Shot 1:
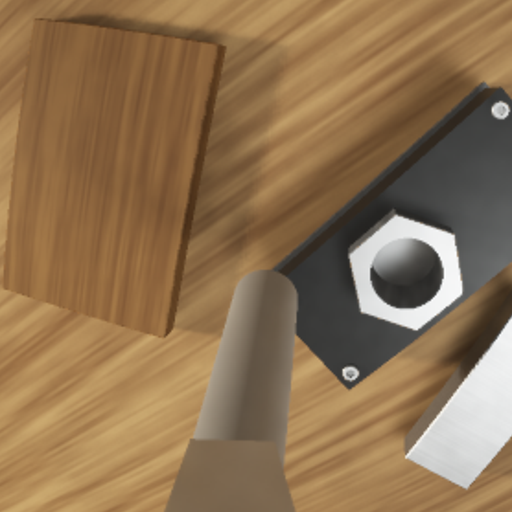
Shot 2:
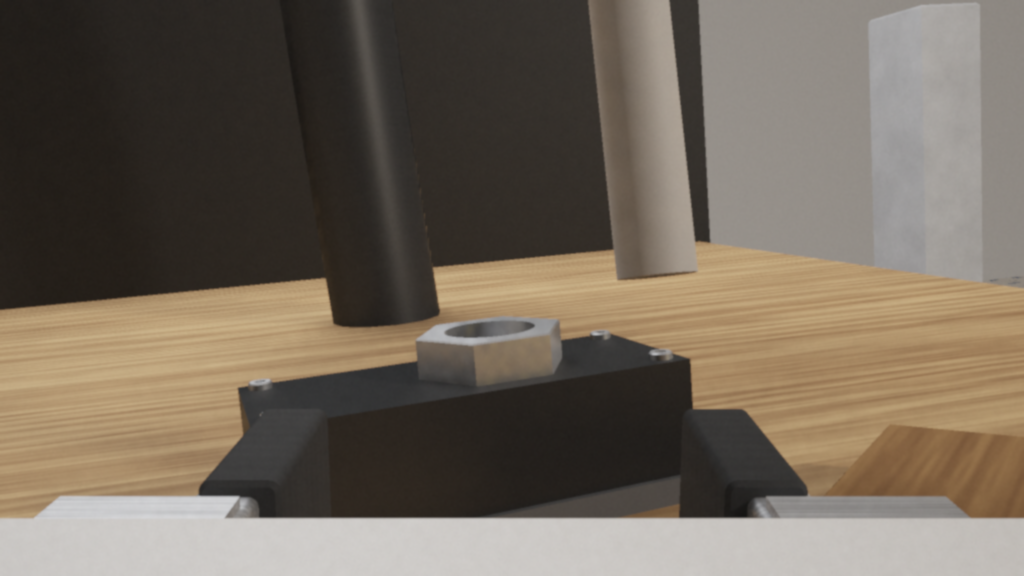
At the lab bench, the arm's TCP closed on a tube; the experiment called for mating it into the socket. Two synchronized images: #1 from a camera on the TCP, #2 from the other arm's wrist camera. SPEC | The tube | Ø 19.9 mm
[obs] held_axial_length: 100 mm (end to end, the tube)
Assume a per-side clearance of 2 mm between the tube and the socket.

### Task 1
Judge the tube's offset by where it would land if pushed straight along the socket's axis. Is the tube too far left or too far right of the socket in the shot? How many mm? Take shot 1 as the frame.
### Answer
Left, 42 mm
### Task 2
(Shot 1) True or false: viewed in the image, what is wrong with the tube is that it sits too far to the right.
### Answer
False
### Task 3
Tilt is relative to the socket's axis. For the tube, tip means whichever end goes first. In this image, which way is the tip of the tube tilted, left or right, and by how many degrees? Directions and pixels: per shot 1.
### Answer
Left, 6 degrees
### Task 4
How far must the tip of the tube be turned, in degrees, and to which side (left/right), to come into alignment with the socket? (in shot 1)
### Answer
6 degrees, right
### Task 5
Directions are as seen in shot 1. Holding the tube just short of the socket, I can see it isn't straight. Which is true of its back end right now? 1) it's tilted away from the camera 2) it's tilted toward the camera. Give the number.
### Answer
1
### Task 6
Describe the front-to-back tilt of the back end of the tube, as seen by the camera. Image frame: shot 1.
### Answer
Leaning away from the camera
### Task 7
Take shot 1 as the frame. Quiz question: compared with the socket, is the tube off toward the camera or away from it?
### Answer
Away from it
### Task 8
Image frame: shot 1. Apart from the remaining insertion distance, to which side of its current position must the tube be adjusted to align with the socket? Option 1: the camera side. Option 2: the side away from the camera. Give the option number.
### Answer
1
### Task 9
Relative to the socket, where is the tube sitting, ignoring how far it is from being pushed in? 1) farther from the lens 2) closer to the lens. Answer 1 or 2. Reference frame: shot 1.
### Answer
1
